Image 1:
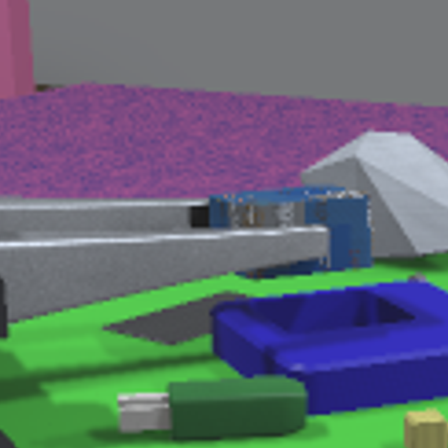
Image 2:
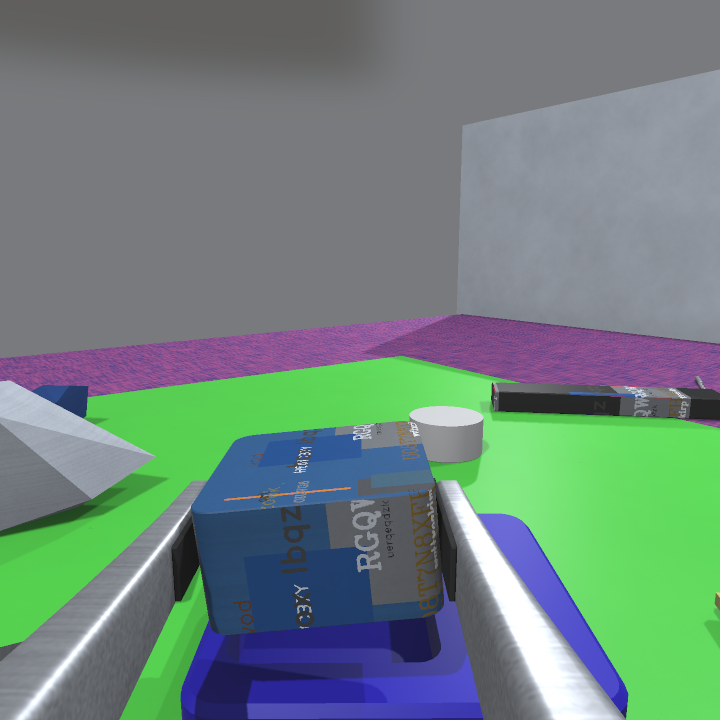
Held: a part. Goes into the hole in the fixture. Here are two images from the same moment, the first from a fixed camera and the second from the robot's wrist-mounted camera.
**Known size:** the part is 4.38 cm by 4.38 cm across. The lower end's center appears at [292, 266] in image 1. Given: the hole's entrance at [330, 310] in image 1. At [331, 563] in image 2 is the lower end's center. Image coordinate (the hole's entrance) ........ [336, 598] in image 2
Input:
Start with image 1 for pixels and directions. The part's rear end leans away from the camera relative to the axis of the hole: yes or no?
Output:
yes
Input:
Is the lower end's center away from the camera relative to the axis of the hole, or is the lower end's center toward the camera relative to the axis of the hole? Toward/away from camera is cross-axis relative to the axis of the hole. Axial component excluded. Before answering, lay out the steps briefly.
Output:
Image 1: lower end at [292, 266], hole at [330, 310]
Image 2: lower end at [331, 563], hole at [336, 598]
Let g be the gap along the axis, d the offset away from image 1's camera, and s the offset to the right in image 1
s ≈ -12.7 mm
In image 1 it looks 15.0 mm out along the axis: 0.97 g + 0.26 d = 15.0
In image 2 it looks -1.0 mm across the axis (right is positive): -0.92 d + 0.4 s = -1.0
Solving: g = 16.7 mm, d = -4.4 mm
Answer: toward
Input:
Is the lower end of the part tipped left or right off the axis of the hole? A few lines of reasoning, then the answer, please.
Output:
Lower end at [292, 266]
20 mm back along its center line: [288, 206]
If it were straight, that would be at [290, 206]
The difference has a component of 2.1 px left
At about 3.03 px/mm, that's 2.1 / 3.03 = 0.7 mm
Its rear end leans asin(0.7 / 20) = 2° that way, so its lower end points right
Answer: right
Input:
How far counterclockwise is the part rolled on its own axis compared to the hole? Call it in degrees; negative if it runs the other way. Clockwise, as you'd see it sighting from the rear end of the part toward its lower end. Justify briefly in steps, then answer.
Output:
Across its lower end, its midline runs from [229, 273] to [352, 259]
Matched to the hole, that would run from [230, 273] to [352, 259]
So it's rolled about 0°
Answer: 0
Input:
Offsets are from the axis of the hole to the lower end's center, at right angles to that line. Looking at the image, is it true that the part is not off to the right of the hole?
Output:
Yes
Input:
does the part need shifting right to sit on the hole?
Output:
yes
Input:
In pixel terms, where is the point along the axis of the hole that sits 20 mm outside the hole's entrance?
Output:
[329, 253]
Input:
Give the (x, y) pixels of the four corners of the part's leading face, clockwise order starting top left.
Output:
[209, 265], [328, 252], [378, 267], [251, 281]
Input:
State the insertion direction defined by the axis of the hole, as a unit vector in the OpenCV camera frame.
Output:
[0.02, 0.94, 0.34]
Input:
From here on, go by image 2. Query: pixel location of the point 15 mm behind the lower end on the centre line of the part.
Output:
[324, 498]
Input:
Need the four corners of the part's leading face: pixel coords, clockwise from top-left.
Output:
[249, 526], [422, 510], [447, 616], [204, 638]
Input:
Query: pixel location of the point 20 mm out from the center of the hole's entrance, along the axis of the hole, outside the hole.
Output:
[335, 521]
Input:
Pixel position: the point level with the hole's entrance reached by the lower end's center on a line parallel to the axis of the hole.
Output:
[332, 633]
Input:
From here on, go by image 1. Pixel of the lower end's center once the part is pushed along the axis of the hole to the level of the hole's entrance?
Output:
[293, 315]
